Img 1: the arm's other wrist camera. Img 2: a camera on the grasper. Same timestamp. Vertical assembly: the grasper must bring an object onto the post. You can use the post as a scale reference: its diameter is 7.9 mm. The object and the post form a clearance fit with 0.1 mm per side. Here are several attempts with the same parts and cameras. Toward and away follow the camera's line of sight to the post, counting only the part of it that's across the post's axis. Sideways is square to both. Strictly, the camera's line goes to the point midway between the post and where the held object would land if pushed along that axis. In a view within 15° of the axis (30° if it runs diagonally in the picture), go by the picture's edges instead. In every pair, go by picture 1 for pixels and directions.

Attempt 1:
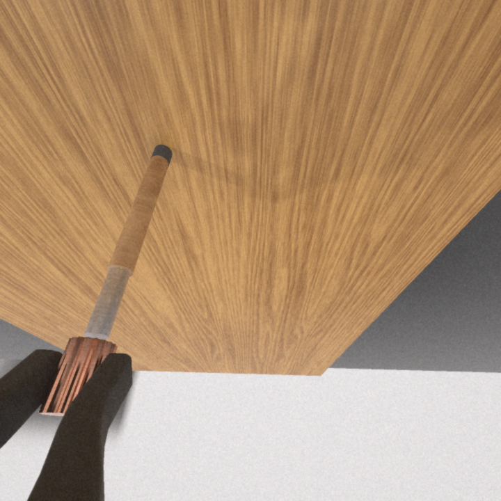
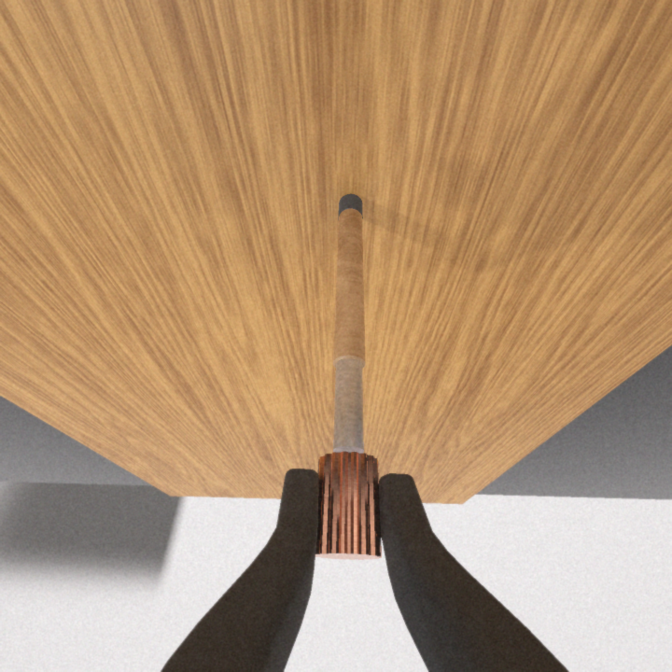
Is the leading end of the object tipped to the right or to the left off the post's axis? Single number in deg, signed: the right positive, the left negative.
0.0

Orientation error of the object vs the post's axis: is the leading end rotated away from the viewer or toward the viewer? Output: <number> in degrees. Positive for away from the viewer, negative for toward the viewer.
0.0

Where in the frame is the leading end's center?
(93, 343)

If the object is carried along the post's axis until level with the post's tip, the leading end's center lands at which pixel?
(96, 336)

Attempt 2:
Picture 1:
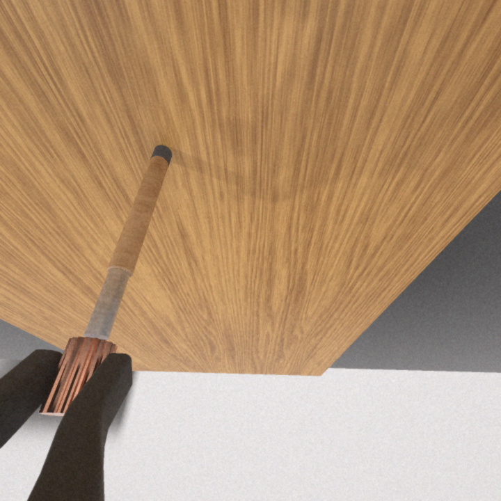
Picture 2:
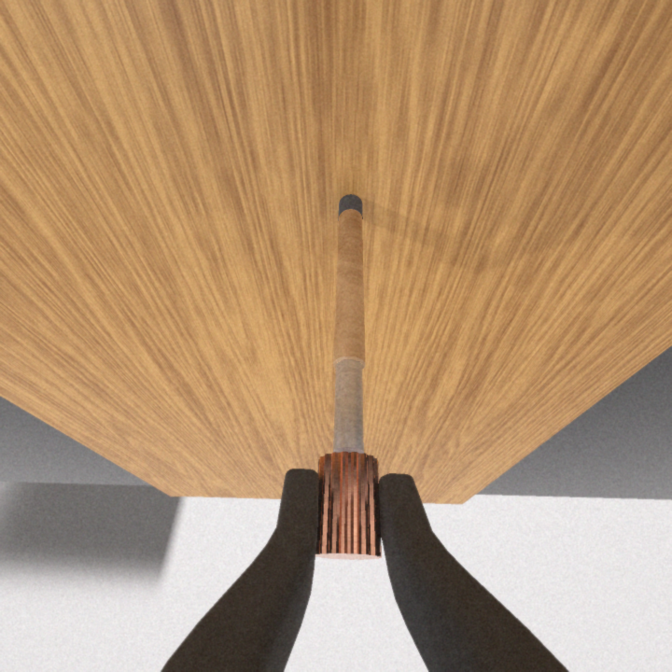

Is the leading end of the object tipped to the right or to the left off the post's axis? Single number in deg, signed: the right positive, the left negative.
0.0

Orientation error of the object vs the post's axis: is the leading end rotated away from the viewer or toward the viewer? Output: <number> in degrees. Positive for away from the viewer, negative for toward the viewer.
0.0

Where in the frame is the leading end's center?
(93, 343)

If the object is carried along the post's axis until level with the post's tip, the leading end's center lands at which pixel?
(96, 337)

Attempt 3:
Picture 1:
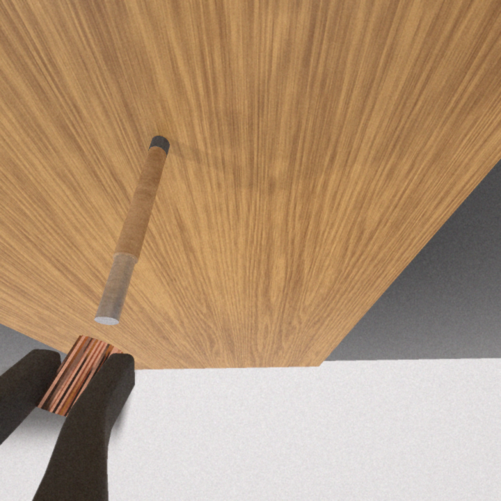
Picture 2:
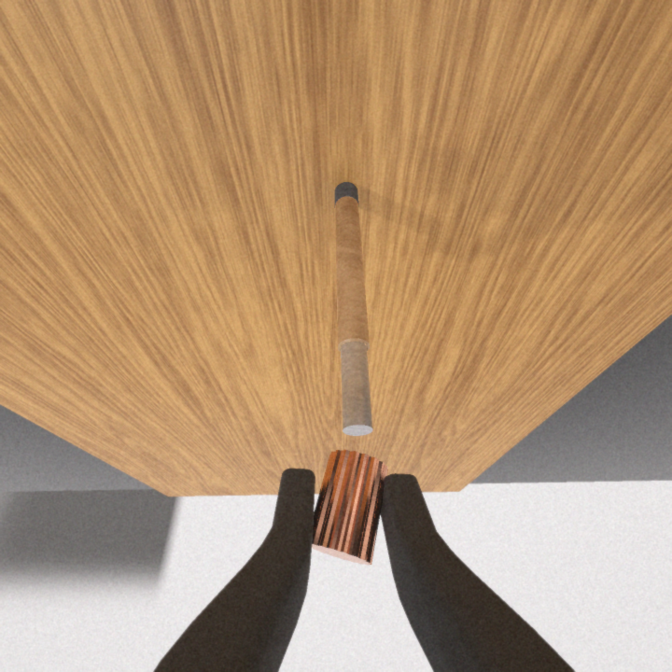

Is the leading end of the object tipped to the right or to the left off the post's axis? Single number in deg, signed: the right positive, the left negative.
+14.2

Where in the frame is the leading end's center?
(101, 344)

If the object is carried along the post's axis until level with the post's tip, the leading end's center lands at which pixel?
(108, 322)

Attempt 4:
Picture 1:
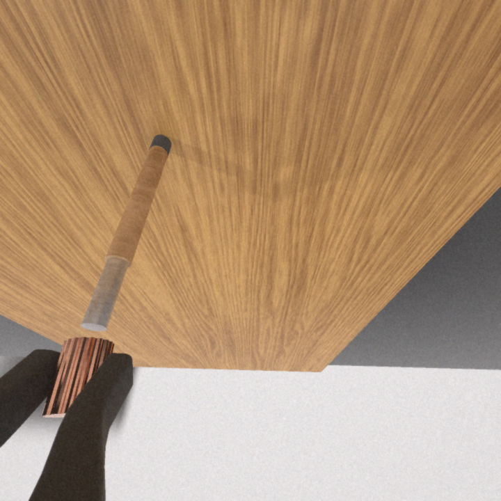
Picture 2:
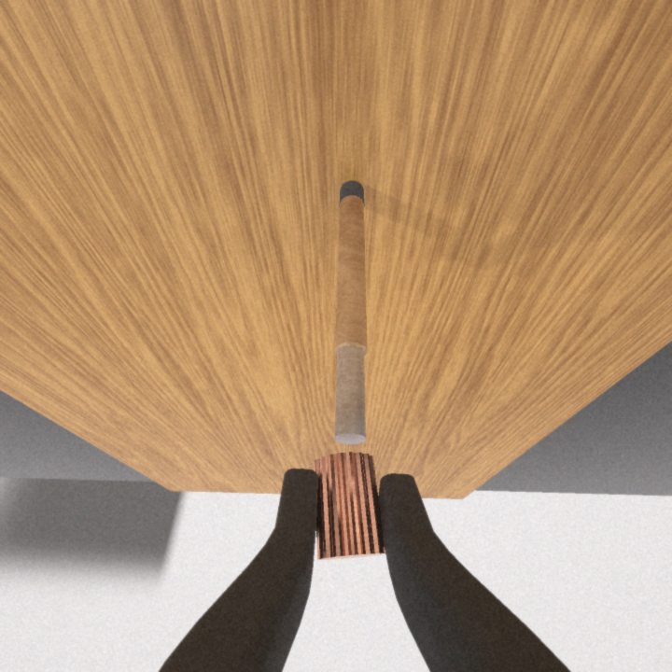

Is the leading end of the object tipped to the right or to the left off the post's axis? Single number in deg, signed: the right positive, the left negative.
-5.9

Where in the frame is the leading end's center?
(90, 343)

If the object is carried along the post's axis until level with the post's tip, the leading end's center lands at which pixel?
(94, 330)

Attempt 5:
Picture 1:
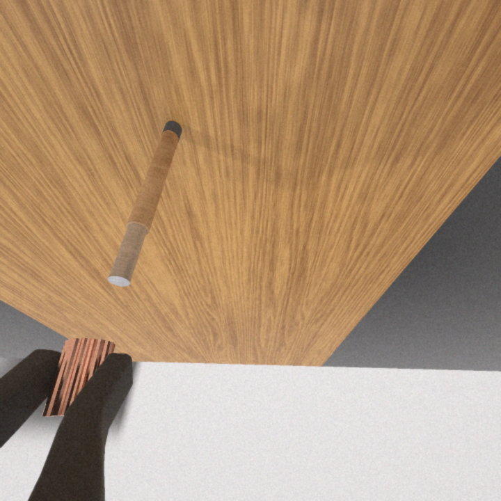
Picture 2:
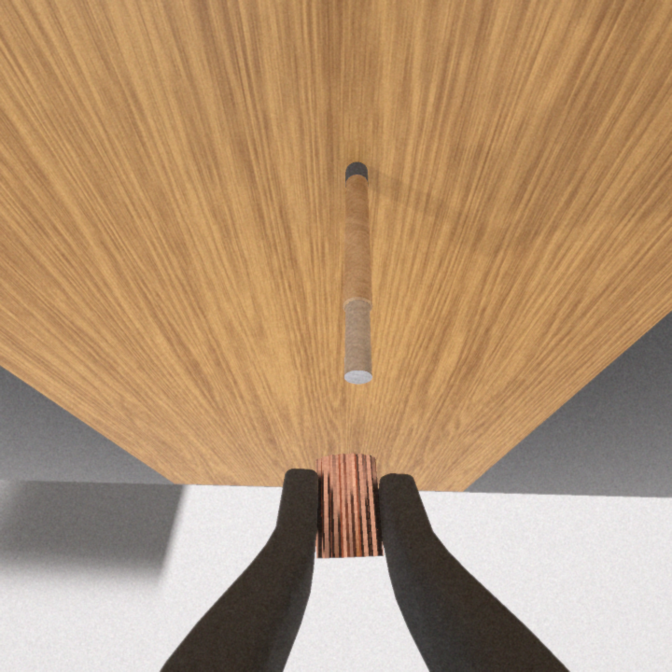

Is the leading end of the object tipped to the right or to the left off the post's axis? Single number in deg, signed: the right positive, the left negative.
-5.5

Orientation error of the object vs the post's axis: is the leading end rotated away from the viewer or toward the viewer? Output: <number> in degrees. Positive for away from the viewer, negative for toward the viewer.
-2.3

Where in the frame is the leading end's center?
(91, 343)

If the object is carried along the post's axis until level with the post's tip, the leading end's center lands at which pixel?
(113, 283)

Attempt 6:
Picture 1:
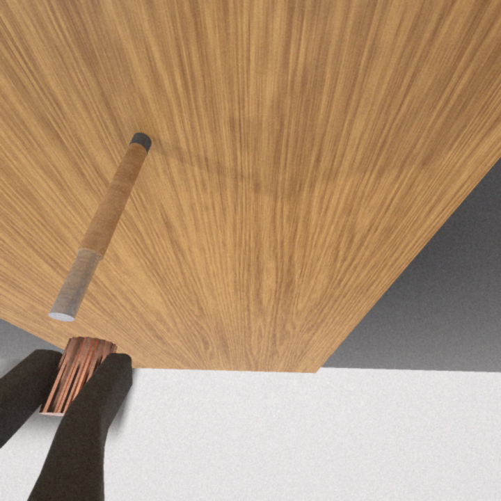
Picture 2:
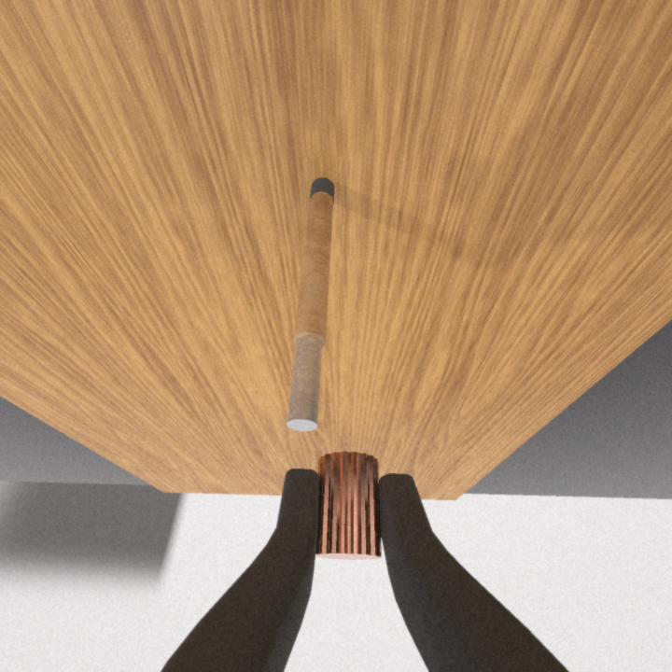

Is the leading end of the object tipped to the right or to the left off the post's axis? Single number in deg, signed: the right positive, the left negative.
0.0

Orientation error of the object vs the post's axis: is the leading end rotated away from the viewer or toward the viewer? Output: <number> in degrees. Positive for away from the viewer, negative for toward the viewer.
0.0

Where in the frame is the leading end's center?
(93, 343)

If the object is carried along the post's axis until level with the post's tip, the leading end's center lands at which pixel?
(101, 322)
